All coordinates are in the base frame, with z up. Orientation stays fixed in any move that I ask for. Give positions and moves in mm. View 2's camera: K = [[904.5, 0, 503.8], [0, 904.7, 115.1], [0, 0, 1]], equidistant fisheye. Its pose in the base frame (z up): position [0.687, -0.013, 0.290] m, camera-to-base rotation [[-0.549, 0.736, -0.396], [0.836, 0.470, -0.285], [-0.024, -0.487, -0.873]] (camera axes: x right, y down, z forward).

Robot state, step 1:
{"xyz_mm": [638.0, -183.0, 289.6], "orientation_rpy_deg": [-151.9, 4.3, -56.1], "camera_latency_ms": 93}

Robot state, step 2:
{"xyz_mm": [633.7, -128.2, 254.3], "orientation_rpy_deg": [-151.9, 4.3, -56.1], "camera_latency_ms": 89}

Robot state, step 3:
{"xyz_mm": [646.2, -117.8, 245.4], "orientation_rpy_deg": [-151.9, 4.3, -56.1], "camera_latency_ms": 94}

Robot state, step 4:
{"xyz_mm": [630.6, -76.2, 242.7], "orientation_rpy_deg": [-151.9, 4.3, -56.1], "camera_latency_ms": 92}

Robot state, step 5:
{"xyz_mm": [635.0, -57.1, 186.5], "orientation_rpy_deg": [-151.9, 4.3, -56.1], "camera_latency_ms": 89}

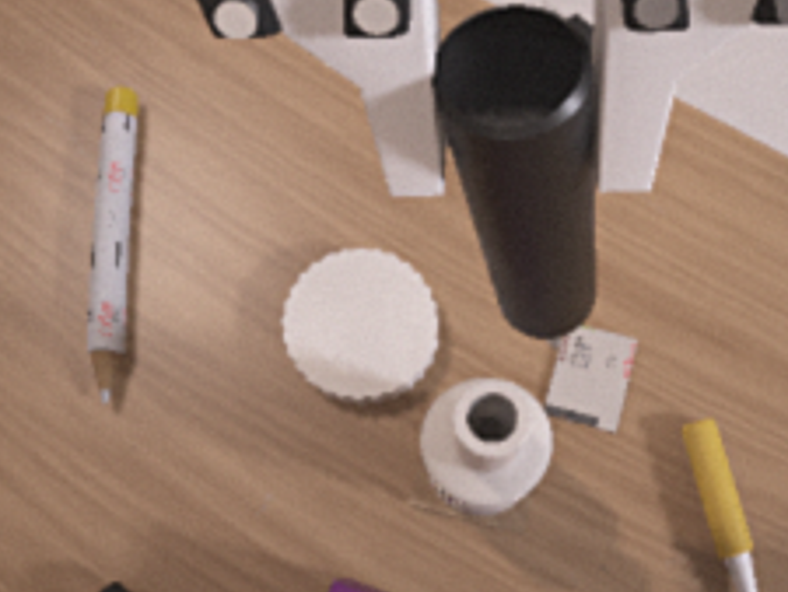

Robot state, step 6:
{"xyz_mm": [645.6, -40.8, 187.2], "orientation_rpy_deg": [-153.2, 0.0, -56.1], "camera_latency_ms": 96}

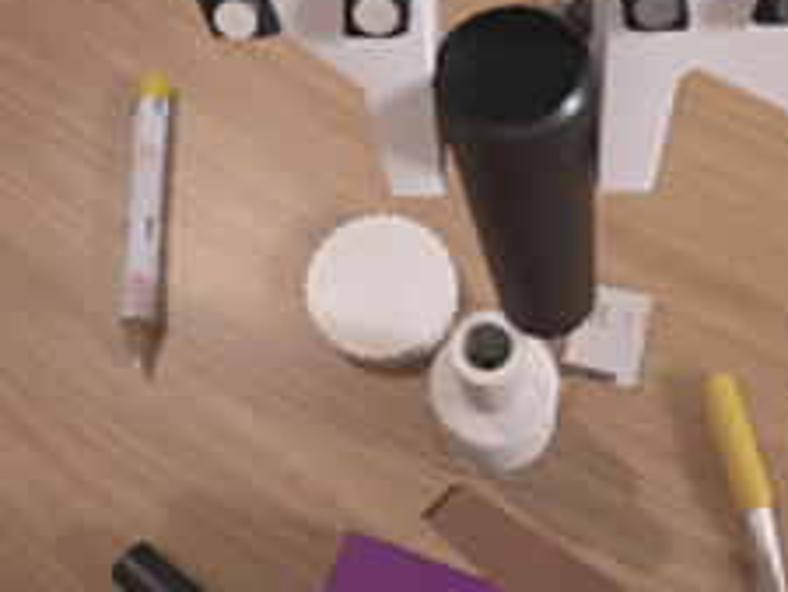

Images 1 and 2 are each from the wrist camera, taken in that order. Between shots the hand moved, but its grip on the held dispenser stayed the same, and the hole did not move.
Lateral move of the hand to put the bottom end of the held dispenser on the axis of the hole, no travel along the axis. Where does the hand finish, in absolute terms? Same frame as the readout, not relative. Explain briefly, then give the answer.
Now at [645.6, -40.8, 187.2]
Move by [8.0, -12.3, 0.0]
x: 645.6 + 8.0 = 653.6
y: -40.8 - 12.3 = -53.1
z: 187.2 + 0.0 = 187.2
So: [653.6, -53.1, 187.2]
